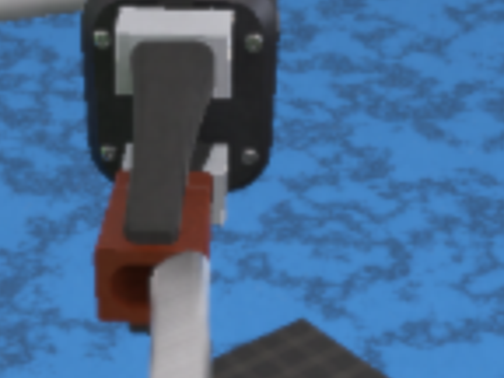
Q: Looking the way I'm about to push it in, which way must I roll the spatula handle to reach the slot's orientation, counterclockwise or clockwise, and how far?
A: Clockwise, 24°.
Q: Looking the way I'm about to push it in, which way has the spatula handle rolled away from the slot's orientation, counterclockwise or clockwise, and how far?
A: Counterclockwise, 24°.
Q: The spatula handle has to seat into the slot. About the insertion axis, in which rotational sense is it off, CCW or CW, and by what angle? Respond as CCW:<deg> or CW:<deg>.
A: CCW:24
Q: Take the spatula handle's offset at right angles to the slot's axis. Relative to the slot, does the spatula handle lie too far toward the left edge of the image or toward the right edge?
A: It lies too far toward the right edge.
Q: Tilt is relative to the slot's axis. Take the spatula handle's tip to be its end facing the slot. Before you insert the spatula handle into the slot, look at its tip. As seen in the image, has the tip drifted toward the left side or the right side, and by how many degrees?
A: The left side, 3 degrees
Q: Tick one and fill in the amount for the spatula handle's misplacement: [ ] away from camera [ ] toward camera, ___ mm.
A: Toward camera, 13.8 mm
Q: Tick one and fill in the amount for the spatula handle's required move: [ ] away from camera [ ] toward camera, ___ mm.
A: Away from camera, 13.8 mm
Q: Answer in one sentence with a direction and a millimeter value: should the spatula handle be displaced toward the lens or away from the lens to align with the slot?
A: It should be displaced 13.8 mm away from the lens.
